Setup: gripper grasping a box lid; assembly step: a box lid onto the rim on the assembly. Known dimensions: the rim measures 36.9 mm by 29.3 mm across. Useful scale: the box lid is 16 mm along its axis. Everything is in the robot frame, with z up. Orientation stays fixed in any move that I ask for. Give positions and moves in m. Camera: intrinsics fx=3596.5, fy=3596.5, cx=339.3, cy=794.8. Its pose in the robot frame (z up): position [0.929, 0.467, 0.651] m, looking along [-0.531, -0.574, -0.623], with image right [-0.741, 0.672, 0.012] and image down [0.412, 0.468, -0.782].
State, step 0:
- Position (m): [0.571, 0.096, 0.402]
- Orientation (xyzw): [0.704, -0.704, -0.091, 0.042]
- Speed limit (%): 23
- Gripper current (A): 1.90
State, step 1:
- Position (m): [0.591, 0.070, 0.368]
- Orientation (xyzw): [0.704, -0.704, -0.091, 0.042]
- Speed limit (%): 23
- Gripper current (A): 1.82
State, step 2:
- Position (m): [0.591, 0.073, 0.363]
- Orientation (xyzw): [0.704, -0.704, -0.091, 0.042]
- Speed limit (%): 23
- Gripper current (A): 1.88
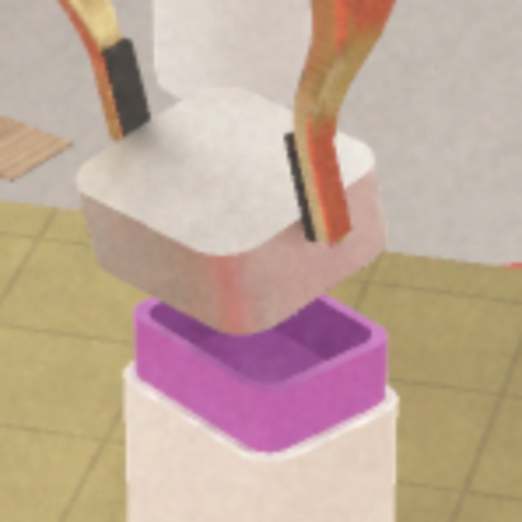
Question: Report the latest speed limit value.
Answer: 23%
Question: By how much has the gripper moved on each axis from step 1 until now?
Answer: [0.000, 0.003, -0.005]
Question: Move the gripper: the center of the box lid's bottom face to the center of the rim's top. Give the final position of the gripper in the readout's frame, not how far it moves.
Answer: [0.587, 0.073, 0.347]
